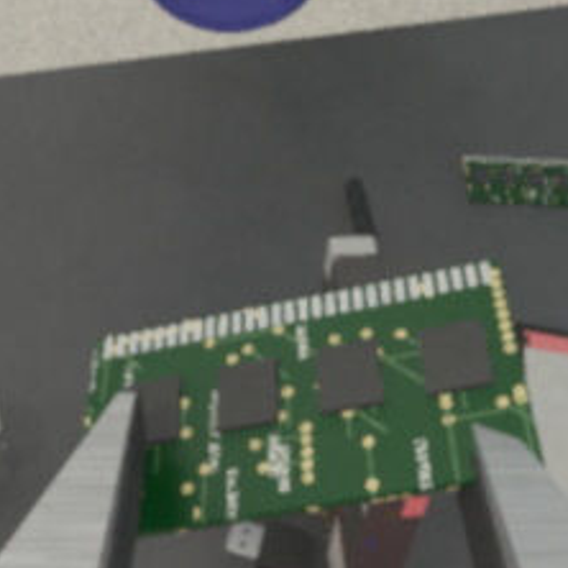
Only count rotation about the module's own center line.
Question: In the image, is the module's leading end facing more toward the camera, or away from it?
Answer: Away

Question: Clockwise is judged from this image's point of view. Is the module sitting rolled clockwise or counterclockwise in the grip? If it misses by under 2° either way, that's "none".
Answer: Counterclockwise

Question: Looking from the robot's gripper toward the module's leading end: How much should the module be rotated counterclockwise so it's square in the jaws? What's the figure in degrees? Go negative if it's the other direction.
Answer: -17

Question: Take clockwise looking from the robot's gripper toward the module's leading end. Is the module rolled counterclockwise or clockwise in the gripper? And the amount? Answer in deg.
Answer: Counterclockwise, 17°
